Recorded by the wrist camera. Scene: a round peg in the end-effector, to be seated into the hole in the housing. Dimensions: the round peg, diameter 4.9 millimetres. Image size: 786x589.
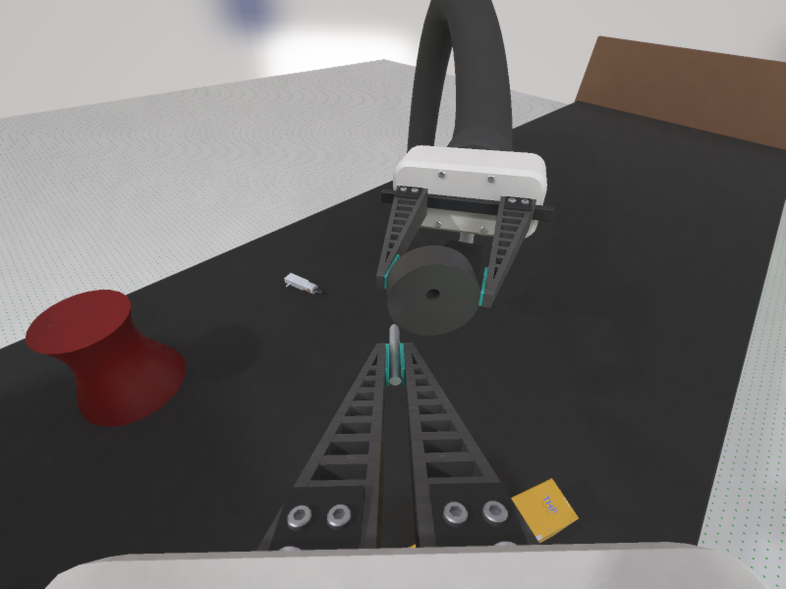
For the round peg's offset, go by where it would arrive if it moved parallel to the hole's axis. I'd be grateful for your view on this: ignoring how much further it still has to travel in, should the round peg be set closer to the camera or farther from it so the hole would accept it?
closer
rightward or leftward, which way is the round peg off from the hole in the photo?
leftward
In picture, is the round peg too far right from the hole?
No
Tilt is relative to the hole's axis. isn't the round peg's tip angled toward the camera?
no
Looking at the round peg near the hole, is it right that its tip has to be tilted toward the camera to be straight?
Yes
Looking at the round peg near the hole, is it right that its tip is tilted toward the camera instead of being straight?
No
